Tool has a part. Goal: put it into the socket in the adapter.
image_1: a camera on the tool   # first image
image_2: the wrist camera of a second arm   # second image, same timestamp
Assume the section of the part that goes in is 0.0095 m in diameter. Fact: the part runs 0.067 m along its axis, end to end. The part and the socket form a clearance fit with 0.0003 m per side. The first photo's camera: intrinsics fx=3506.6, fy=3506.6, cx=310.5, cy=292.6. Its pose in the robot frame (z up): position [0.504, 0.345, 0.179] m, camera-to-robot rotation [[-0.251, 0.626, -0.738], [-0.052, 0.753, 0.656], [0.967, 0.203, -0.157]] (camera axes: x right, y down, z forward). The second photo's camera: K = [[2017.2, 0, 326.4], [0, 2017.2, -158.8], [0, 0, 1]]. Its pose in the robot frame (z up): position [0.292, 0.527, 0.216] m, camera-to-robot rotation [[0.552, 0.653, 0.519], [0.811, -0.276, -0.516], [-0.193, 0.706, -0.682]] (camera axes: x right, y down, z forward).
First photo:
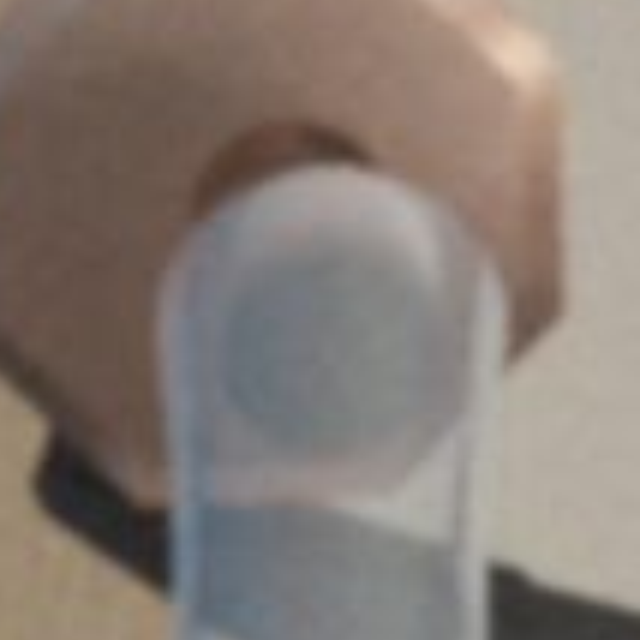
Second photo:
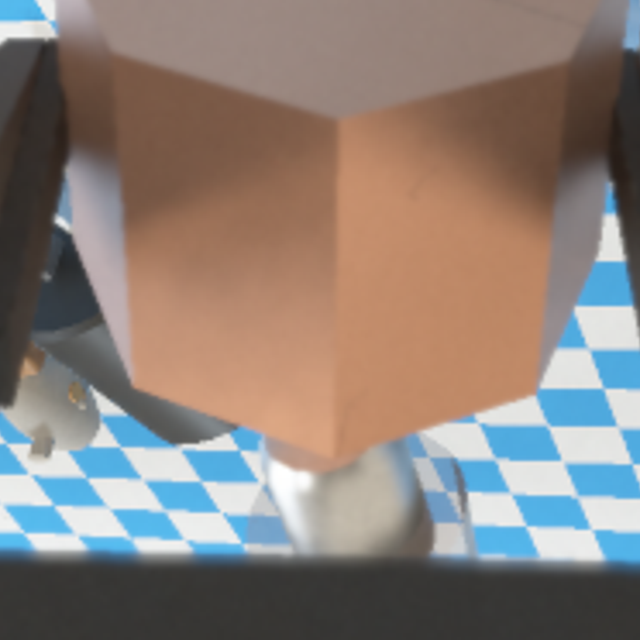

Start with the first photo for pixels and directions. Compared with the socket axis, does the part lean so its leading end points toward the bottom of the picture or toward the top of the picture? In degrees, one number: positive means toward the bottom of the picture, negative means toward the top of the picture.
-16
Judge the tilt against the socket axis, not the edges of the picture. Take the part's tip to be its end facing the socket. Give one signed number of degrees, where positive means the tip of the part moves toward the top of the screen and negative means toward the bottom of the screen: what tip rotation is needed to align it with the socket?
-16
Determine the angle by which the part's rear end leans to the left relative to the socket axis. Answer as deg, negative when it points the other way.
2
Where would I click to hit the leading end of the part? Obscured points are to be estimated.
(332, 250)
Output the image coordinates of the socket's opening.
(292, 221)
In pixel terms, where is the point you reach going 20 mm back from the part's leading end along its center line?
(330, 453)
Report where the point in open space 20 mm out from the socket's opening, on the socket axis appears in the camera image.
(299, 287)
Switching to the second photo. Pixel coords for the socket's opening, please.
(337, 293)
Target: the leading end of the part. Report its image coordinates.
(323, 424)
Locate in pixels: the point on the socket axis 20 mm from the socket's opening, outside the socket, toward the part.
(333, 501)
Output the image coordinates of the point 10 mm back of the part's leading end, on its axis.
(361, 529)
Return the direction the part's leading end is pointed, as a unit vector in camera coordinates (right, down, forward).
[-0.25, -0.84, -0.48]
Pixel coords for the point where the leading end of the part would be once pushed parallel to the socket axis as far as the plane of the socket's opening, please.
(325, 311)
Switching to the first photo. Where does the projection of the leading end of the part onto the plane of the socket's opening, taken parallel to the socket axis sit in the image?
(326, 218)
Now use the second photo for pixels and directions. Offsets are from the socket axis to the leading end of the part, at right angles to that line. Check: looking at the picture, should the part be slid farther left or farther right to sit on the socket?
Farther right
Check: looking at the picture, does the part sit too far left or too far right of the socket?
Too far left
